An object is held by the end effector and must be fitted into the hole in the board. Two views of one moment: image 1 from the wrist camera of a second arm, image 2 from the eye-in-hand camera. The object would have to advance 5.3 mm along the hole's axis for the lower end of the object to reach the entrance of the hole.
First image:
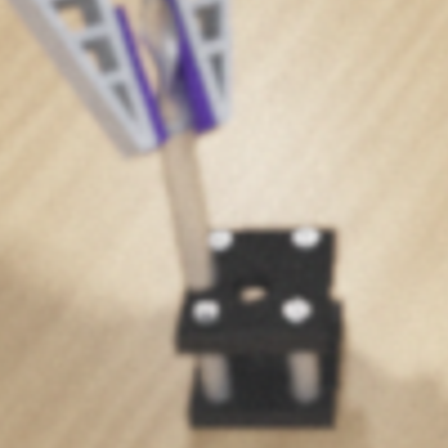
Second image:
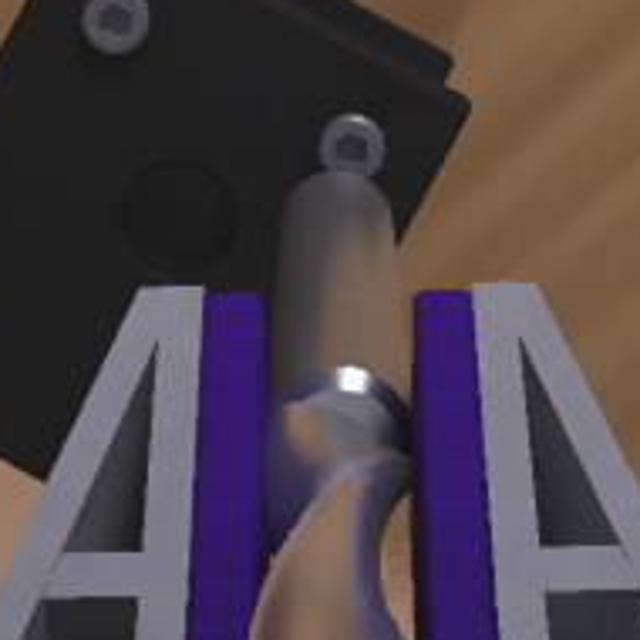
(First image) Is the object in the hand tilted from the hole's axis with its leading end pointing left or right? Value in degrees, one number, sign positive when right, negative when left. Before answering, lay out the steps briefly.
Leading end at (200, 281)
50 mm back along its center line: (158, 31)
If it were straight, that would be at (164, 38)
The difference has a component of 5.8 px left
At about 6.12 px/mm, that's 5.8 / 6.12 = 0.9 mm
Its back end leans asin(0.9 / 50) = 1° that way, so its leading end points right
So: 1
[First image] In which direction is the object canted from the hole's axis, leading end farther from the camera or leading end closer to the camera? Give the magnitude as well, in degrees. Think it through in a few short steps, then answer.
If it were straight, the object would be seen about 53° from end-on
It's seen about 56° from end-on
Its back end leans 56 - 53 = 3° farther from the camera, so its leading end points closer to the camera
So: Closer, 3 degrees
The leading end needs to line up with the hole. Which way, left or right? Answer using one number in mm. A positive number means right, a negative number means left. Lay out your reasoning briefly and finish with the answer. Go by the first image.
Leading end at (200, 281), hole at (251, 284)
Gap along the axis ≈ 5.3 mm
Pushed straight in, it lands at (204, 304)
Its miss has a component of 49.2 px left
Scale that way ≈ 5.52 px/mm
Offset = 49.2 / 5.52 = 8.9 mm
So: 8.9
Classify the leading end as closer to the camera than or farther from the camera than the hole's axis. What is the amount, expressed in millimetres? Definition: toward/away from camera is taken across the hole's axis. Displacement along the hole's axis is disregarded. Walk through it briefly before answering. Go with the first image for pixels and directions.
The first image: leading end at (200, 281), hole at (251, 284)
The second image: leading end at (336, 222), hole at (177, 222)
Let g be the gap along the axis, d the offset away from the first image's camera, and s the offset to the right in the first image
s ≈ -8.9 mm
In the first image it looks 1.7 mm out along the axis: 0.79 g + 0.61 d + 0.01 s = 1.7
In the second image it looks -2.8 mm out along the axis: 0.24 g + 0.97 d + 0.01 s = -2.8
Solving: g = 5.5 mm, d = -4.1 mm
So: Closer, 4.1 mm
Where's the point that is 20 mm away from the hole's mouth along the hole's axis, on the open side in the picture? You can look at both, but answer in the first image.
(239, 194)
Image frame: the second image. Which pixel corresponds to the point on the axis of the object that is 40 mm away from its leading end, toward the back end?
(340, 526)
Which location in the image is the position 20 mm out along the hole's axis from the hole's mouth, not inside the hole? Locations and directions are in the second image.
(147, 313)
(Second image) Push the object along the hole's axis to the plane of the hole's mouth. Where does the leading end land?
(336, 202)
